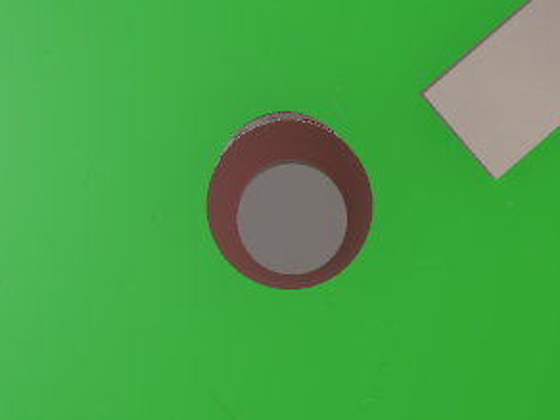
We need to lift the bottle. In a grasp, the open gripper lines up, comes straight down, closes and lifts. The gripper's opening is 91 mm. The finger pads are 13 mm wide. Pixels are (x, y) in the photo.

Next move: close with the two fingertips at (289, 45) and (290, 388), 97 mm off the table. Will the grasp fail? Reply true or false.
false
